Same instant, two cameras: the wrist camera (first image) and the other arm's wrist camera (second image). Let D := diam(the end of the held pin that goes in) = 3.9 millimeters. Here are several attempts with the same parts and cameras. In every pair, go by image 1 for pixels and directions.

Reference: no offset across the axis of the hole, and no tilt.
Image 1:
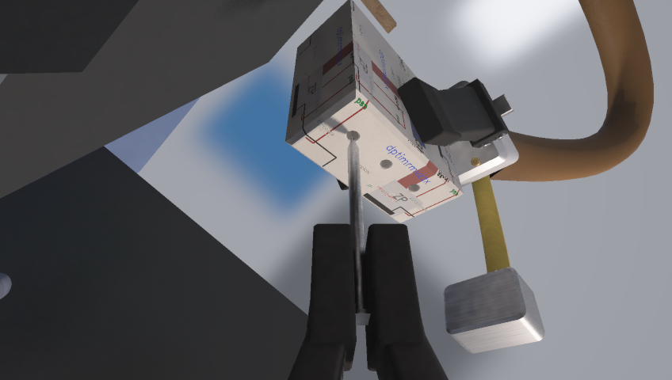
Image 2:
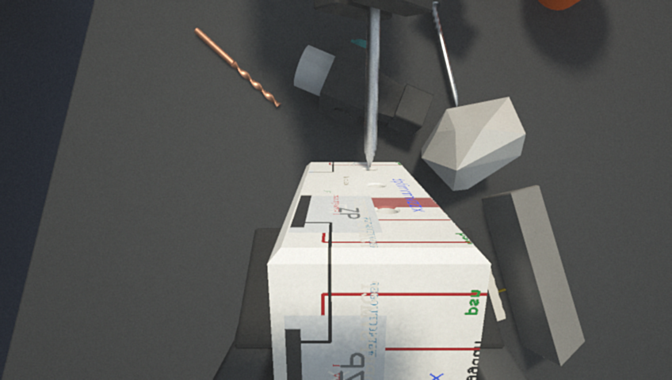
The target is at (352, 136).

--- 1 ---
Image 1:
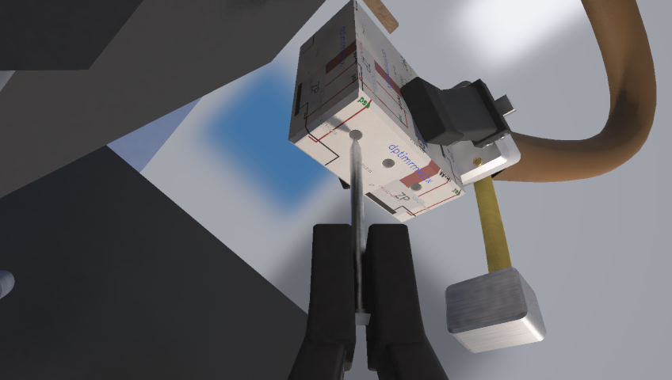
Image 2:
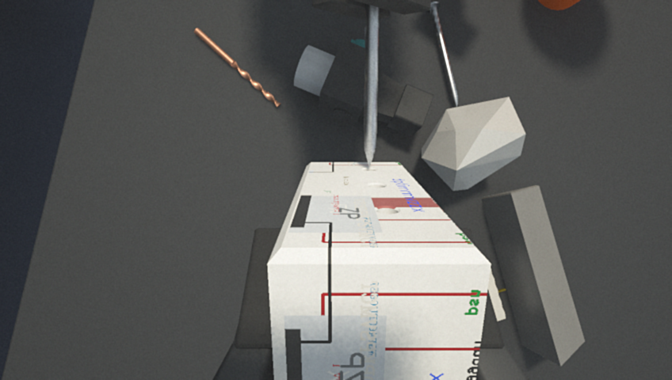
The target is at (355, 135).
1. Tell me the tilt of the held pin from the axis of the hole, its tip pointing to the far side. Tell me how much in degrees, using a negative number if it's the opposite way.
0

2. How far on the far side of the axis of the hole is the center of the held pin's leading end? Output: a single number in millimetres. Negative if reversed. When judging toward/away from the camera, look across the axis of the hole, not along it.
0

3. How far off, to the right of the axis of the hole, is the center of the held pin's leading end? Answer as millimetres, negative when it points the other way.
0

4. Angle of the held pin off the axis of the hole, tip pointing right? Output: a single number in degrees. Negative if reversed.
1

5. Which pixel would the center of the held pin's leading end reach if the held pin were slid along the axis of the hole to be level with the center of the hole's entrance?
(355, 135)

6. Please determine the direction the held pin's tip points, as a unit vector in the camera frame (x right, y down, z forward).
[0.02, -0.78, 0.63]

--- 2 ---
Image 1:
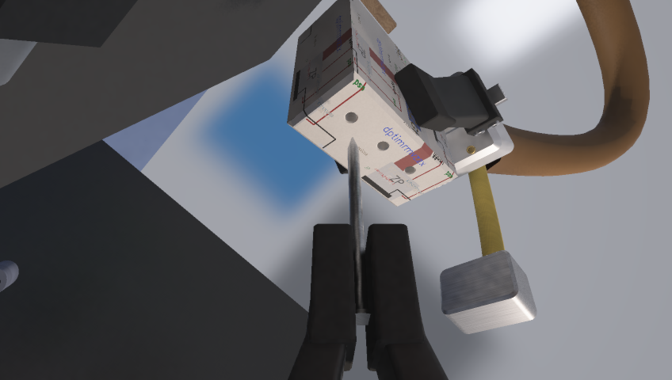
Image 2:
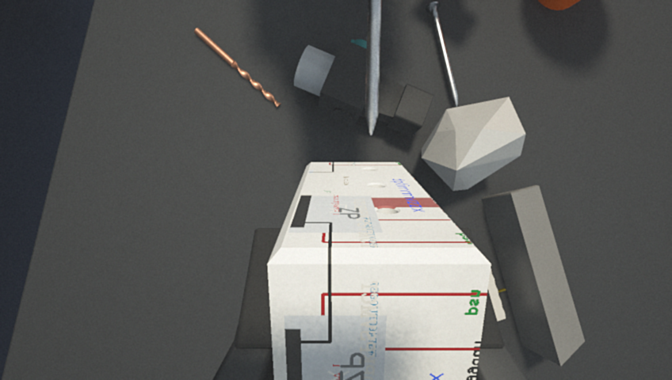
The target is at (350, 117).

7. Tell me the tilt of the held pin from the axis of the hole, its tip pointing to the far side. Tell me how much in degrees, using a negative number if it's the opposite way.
0

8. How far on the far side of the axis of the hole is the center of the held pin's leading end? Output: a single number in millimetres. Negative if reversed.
0

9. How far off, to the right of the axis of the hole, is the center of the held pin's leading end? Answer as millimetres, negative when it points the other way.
0

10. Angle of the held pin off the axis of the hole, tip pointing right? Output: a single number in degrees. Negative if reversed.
0

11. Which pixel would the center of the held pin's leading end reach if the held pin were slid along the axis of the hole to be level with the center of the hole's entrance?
(351, 117)

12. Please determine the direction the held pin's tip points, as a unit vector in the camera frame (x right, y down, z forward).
[0.00, -0.78, 0.63]

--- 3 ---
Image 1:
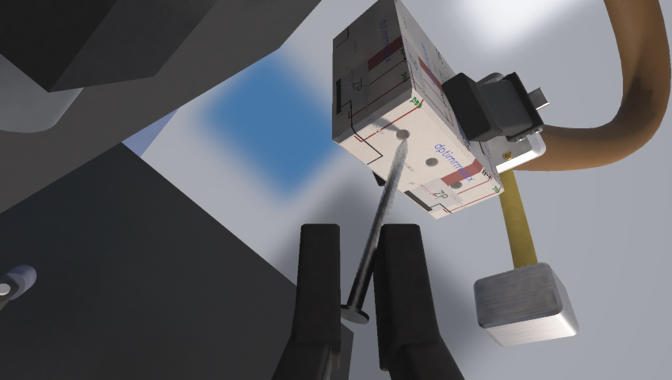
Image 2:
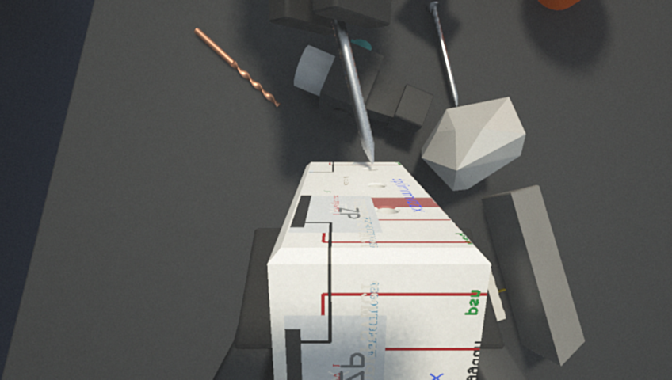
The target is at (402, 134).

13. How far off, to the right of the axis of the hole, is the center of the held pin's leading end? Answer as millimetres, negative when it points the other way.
1

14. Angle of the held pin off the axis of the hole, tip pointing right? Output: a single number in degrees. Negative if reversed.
18

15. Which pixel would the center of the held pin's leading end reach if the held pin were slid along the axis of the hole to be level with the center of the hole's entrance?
(405, 134)

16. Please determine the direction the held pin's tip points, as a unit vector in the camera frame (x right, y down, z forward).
[0.32, -0.76, 0.56]

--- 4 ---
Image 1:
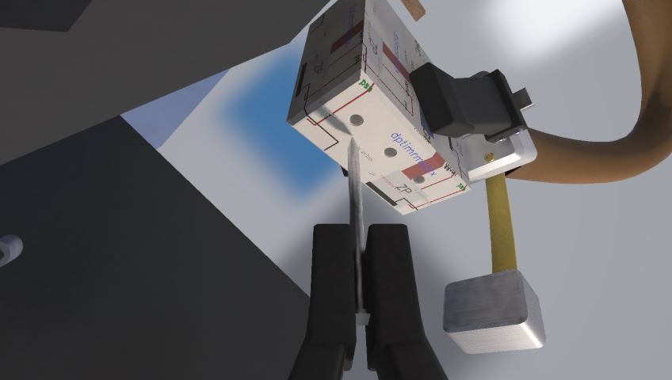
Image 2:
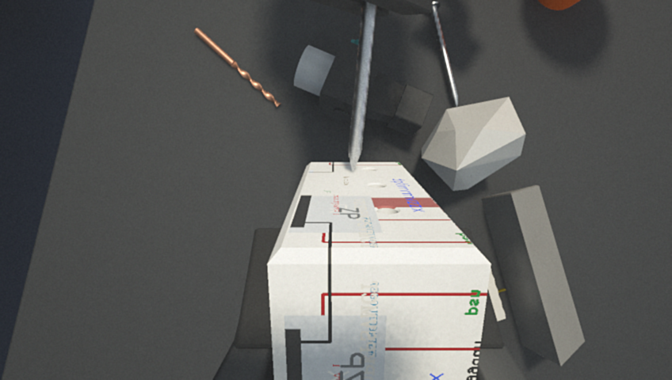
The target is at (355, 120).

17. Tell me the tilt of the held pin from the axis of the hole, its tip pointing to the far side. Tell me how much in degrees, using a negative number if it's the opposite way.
2

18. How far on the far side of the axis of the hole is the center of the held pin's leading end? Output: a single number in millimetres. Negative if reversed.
7

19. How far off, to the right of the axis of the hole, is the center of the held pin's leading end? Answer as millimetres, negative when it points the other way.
-1

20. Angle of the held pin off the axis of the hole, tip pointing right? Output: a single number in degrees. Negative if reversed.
-5

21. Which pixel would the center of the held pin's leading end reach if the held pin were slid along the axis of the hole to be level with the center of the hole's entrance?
(352, 136)

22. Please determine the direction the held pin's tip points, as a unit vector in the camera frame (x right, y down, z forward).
[0.00, -0.78, 0.63]
